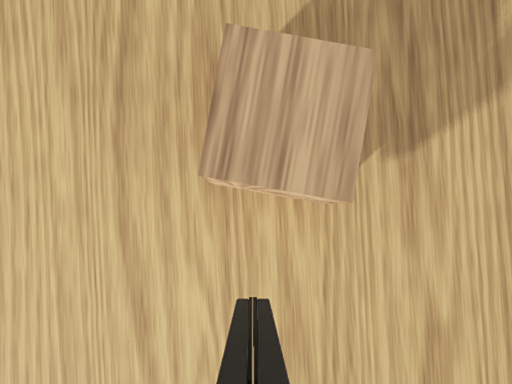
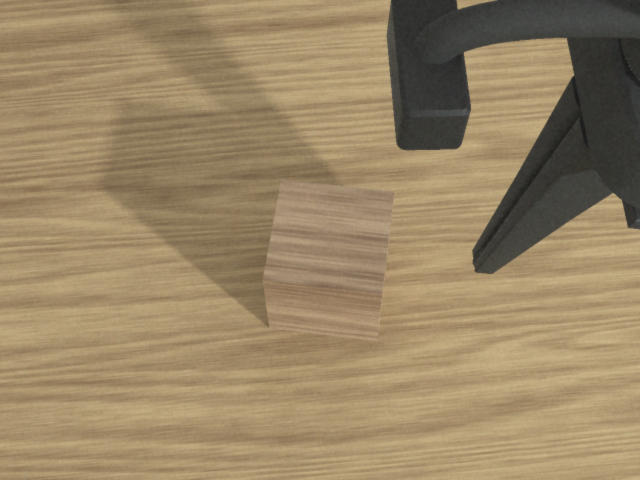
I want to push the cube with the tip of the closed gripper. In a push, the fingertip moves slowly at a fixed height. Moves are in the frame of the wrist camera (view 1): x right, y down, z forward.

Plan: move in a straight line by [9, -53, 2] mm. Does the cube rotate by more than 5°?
No.

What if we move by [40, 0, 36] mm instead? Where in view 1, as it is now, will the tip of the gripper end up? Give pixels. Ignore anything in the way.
[336, 283]

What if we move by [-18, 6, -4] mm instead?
[203, 326]

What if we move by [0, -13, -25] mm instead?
[252, 290]

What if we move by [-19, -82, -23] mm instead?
[194, 75]
